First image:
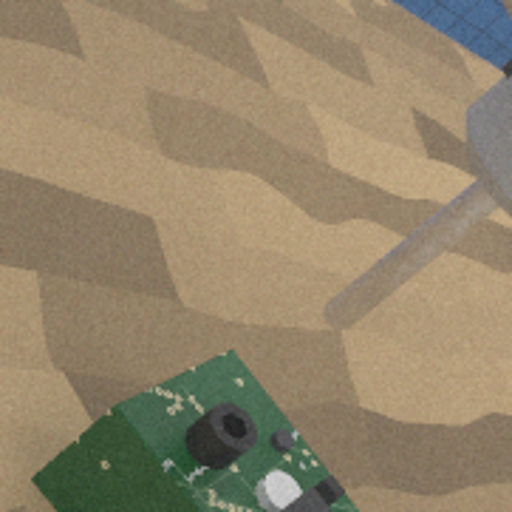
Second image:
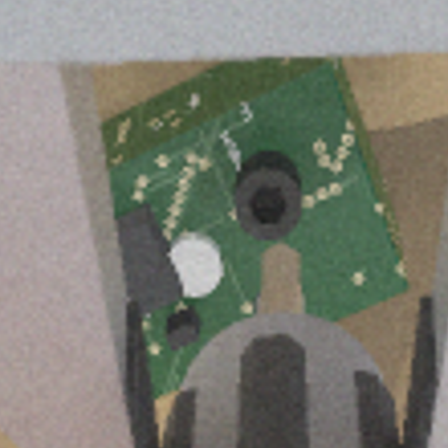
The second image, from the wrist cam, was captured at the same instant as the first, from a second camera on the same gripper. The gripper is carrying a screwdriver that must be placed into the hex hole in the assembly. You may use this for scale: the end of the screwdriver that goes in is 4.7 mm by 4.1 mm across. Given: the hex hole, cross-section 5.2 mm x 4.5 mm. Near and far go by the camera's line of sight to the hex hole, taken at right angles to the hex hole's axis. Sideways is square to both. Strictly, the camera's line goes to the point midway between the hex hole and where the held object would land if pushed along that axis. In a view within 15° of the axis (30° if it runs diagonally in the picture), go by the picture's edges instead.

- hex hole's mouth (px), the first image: [234, 426]
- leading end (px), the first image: [333, 319]
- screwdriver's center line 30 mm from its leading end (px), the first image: [482, 198]
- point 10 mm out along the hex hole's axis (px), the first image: [274, 394]
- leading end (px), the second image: [280, 262]
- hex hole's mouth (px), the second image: [268, 205]
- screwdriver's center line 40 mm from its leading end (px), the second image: [282, 435]
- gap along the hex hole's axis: 29.0 mm
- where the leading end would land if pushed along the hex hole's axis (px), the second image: [279, 171]
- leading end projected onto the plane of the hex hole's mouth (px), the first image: [210, 418]
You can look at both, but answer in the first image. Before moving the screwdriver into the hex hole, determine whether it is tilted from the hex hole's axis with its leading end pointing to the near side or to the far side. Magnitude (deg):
0°
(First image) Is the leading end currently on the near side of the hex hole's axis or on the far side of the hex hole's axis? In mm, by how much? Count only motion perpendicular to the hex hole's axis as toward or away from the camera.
near side, 2.9 mm
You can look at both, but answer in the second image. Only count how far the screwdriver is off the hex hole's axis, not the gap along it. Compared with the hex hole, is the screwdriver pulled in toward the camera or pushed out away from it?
Pulled in
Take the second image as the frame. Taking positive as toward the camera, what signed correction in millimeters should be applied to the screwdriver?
-4.0 mm
